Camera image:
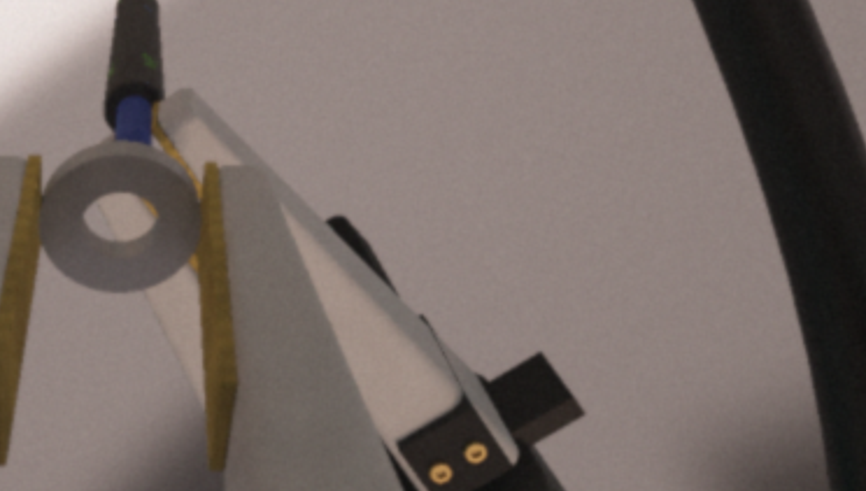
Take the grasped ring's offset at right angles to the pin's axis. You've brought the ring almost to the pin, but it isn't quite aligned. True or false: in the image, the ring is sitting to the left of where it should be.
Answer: True

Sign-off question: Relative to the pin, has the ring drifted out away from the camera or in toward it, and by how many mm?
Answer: In toward the camera, 2.4 mm

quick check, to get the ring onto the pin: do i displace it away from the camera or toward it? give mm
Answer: away from the camera, 2.4 mm

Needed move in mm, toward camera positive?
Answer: -2.4 mm

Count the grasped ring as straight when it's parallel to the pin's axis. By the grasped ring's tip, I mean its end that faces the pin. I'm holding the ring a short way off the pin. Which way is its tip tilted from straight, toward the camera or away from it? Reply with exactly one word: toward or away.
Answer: toward

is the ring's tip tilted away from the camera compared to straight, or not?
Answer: no

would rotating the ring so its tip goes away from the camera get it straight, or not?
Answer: yes
